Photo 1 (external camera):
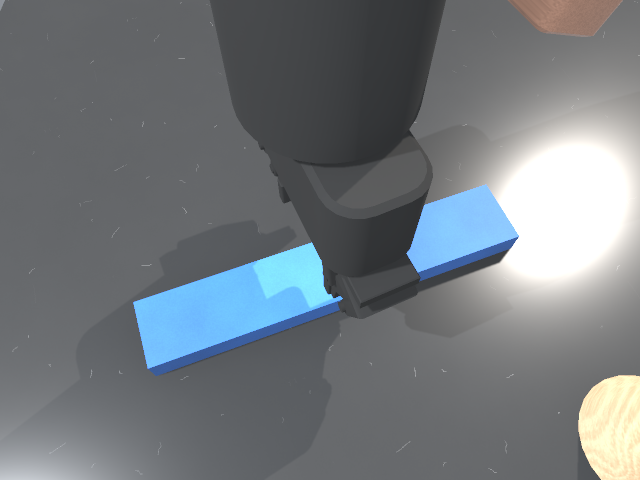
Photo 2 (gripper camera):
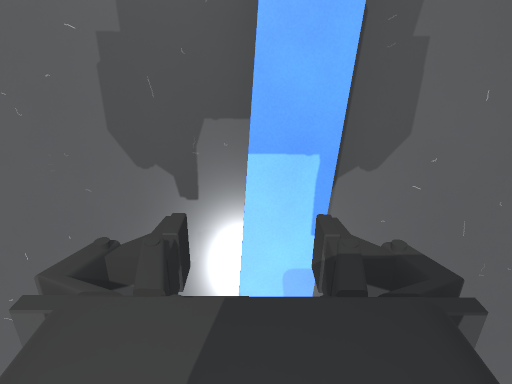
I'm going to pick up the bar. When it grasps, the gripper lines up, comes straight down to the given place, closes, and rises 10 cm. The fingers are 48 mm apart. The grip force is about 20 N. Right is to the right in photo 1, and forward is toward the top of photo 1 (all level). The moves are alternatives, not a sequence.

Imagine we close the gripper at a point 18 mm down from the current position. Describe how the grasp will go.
A finger hits the bar on the way in.

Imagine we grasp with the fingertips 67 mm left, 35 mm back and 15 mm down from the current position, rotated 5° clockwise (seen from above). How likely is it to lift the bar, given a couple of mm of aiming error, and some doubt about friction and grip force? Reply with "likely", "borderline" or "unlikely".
likely

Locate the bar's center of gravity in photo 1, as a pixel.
(332, 273)

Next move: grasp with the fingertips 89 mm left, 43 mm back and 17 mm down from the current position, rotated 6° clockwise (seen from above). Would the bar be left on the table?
No

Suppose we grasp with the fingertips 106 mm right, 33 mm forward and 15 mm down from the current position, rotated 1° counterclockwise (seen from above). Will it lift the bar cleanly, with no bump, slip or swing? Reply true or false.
false

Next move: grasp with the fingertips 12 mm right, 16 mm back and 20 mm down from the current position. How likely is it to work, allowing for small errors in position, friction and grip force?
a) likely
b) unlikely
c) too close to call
c

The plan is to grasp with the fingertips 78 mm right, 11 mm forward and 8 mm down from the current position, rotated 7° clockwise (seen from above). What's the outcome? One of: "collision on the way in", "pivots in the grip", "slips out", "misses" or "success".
misses

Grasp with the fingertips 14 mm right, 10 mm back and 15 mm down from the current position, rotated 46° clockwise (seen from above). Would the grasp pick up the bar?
No
